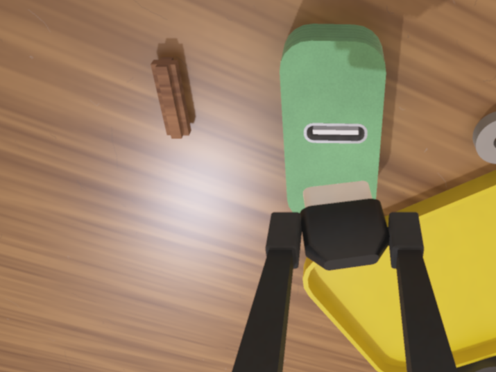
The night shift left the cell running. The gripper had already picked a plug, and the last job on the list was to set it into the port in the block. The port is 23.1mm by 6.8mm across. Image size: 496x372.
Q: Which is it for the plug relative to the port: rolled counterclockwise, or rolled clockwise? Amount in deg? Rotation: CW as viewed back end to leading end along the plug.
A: counterclockwise, 1°
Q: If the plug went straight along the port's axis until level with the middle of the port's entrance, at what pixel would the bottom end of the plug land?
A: (336, 133)
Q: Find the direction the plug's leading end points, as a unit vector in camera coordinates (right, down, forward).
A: [-0.17, -0.77, 0.62]
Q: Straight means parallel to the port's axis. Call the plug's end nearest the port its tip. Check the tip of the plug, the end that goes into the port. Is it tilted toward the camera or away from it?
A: Toward the camera
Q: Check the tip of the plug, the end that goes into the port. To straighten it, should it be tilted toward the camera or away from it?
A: Away from it
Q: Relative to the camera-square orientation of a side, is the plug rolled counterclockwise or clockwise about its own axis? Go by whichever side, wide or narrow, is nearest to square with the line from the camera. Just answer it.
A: clockwise
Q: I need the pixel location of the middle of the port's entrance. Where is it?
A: (335, 133)
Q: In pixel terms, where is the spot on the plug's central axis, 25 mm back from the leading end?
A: (348, 250)
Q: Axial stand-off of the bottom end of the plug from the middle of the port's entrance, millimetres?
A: 37 mm
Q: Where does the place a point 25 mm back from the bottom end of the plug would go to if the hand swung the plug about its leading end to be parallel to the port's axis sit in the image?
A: (335, 239)
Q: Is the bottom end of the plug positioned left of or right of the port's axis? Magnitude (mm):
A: 0 mm
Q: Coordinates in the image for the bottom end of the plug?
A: (335, 189)
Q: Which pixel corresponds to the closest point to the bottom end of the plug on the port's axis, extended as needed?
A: (335, 189)
